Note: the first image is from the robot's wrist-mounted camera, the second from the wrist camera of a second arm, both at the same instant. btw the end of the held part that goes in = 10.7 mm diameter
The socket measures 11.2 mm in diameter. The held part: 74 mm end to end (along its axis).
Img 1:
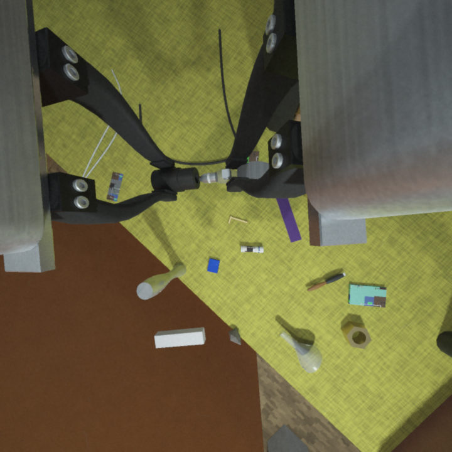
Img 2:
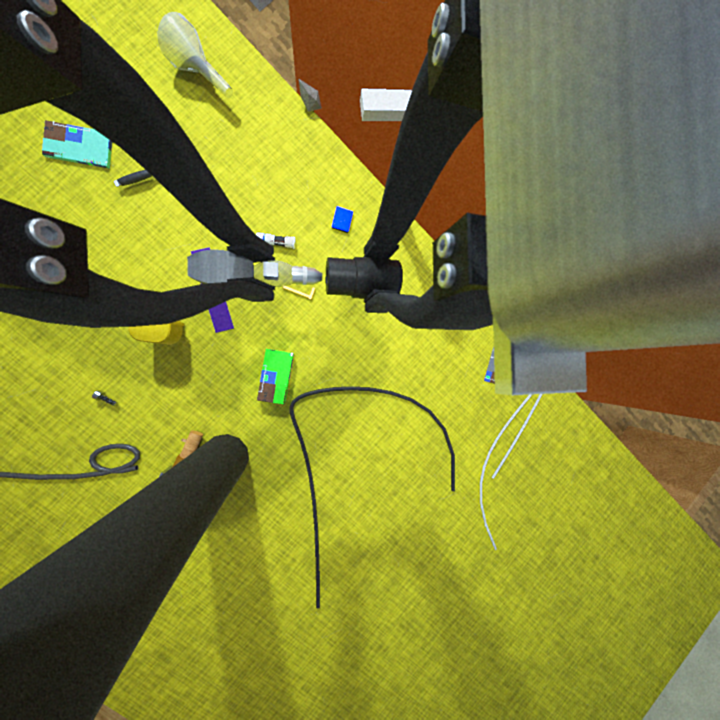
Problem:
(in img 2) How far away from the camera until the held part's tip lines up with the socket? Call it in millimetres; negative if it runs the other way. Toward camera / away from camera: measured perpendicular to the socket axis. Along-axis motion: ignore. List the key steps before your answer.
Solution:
Img 2: tip at (322, 277), socket at (326, 276)
Img 1: tip at (200, 179), socket at (196, 178)
Let g be the gap along the axis, d the offset away from img 2's camera, and s the offset downward in img 2
s ≈ 0.7 mm
In img 2 it looks 2.8 mm out along the axis: 1.0 g + 0.09 d = 2.8
In img 1 it looks 1.1 mm across the axis (down is positive): 0.55 d - 0.83 s = 1.1
Solving: g = 2.5 mm, d = 3.1 mm
=> -3.1

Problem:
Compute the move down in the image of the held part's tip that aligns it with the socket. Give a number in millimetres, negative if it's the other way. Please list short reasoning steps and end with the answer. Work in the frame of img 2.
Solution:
Tip at (322, 277), socket at (326, 276)
Gap along the axis ≈ 2.6 mm
Pushed straight in, it lands at (326, 277)
Its miss has a component of 1.2 px down in the image
Scale that way ≈ 1.67 px/mm
Offset = 1.2 / 1.67 = 0.7 mm
=> -0.7

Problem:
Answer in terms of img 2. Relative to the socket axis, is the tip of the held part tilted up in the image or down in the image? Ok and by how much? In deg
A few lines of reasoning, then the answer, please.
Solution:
Tip at (322, 277)
50 mm back along its center line: (235, 270)
If it were straight, that would be at (236, 271)
The difference has a component of 0.9 px up in the image
At about 1.8 px/mm, that's 0.9 / 1.8 = 0.5 mm
Its back end leans asin(0.5 / 50) = 1° that way, so its tip points down in the image
=> Down, 1°
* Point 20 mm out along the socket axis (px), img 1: (215, 176)
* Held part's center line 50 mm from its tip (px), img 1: (246, 173)
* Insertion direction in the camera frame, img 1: [-0.98, 0.04, 0.18]
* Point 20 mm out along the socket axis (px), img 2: (293, 274)
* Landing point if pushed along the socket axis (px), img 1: (197, 179)

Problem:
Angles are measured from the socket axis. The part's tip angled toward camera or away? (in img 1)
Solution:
away

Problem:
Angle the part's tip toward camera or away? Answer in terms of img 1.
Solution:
toward
